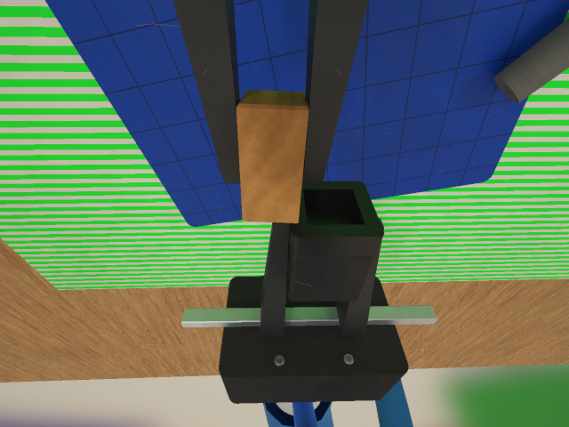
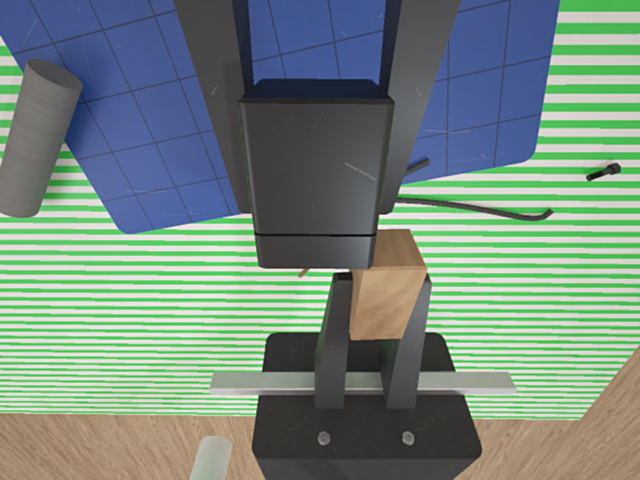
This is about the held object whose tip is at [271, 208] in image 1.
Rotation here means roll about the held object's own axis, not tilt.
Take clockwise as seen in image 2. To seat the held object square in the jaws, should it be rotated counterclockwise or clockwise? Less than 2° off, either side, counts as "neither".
Clockwise
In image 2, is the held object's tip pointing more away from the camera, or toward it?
Toward
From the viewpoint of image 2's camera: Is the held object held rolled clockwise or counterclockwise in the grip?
Counterclockwise
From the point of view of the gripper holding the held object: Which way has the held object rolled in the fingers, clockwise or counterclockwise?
Clockwise
